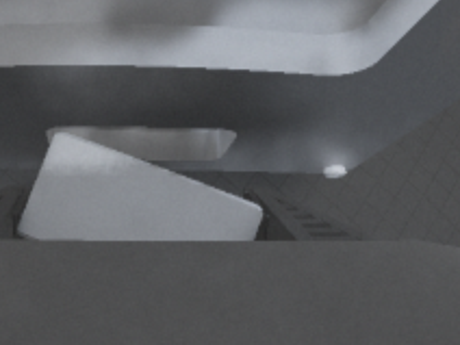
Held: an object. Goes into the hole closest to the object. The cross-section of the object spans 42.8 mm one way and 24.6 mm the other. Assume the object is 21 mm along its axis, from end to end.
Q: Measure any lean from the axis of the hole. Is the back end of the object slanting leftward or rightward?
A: It slants leftward.
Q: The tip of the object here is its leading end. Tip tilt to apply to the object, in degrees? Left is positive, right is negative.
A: +21°
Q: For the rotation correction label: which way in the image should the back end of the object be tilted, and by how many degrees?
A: Right, 21°
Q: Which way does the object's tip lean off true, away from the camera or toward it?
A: Toward
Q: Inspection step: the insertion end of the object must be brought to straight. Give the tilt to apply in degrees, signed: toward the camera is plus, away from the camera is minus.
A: -6°
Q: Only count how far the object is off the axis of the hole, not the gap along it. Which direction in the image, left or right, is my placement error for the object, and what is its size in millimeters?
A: Right, 3.9 mm
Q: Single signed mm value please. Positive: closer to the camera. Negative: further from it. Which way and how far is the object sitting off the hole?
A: 18.3
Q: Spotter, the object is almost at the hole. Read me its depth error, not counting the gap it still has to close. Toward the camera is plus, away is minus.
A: +18.3 mm
